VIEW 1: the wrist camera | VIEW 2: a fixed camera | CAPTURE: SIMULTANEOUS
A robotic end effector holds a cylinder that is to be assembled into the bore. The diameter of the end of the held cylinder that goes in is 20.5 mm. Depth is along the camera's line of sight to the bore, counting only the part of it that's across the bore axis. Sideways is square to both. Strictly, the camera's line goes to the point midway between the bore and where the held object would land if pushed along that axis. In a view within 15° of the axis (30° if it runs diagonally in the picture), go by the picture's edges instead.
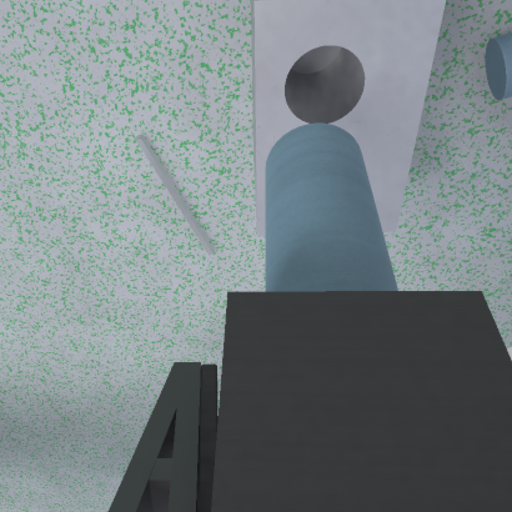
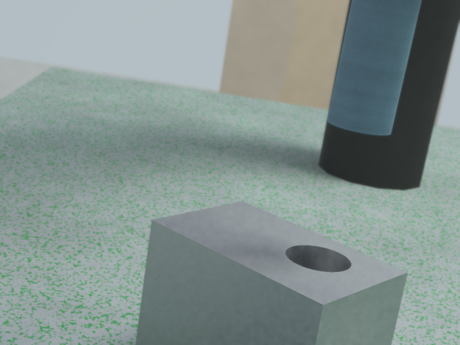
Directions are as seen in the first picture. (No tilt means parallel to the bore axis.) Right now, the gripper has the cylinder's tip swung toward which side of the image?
Right
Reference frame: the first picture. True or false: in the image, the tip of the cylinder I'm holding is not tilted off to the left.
True
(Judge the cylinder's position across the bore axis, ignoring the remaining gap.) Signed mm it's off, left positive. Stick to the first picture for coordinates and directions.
7.0 mm
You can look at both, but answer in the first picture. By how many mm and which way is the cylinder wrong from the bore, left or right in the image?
7.0 mm left
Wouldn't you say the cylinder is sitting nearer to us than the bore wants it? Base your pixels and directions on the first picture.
Yes
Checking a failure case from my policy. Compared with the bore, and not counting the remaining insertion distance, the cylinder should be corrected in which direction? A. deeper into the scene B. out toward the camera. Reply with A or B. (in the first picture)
A
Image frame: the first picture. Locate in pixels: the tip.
x=313, y=168
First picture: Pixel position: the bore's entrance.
x=324, y=87
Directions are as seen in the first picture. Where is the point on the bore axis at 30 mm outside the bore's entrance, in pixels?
x=339, y=138
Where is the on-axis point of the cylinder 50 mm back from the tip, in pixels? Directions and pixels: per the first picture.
x=335, y=344
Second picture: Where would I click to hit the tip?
x=358, y=126
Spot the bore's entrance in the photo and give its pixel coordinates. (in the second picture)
x=318, y=258
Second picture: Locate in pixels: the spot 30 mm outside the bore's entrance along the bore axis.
x=335, y=170
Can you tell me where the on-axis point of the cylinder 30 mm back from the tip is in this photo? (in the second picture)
x=379, y=32
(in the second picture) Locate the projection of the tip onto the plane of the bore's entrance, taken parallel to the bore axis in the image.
x=333, y=254
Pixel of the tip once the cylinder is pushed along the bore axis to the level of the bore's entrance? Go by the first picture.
x=296, y=86
